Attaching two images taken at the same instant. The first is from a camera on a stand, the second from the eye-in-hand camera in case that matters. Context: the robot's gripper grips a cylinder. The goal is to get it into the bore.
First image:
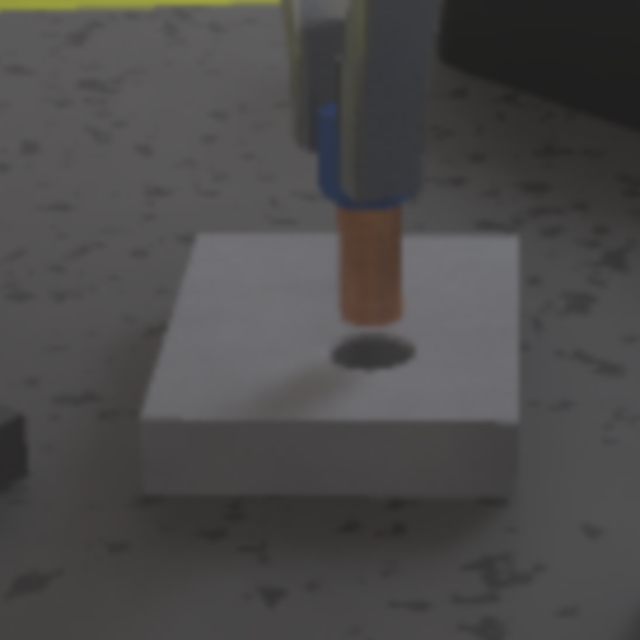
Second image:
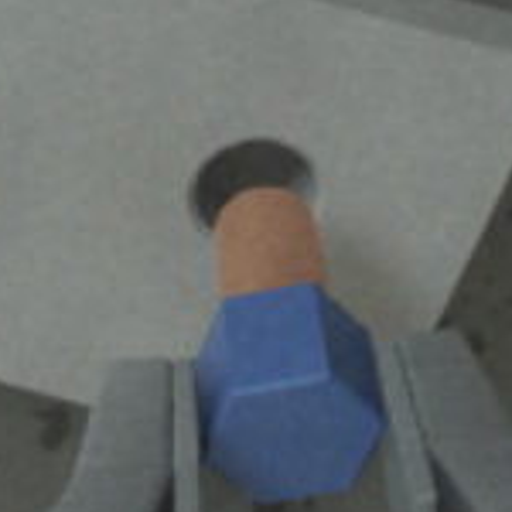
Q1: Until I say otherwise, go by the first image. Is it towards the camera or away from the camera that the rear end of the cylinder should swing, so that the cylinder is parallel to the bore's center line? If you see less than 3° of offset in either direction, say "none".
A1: none
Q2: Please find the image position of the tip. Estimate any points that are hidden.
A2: (371, 314)
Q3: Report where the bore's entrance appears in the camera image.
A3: (370, 350)
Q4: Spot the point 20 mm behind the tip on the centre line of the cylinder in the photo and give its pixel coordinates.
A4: (369, 205)
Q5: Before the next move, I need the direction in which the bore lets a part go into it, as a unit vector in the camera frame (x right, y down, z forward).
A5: [-0.02, 0.91, 0.41]
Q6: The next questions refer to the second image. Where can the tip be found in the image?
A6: (265, 228)
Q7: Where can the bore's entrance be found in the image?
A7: (257, 197)
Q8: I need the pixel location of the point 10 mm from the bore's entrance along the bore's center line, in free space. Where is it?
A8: (263, 243)
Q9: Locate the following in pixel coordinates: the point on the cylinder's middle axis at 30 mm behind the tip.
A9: (287, 396)
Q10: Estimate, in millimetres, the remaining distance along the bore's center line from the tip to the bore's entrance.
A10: 7 mm
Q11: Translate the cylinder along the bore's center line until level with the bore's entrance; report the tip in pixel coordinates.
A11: (260, 196)
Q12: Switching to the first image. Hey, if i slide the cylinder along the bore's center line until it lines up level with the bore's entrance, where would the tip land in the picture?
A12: (372, 351)
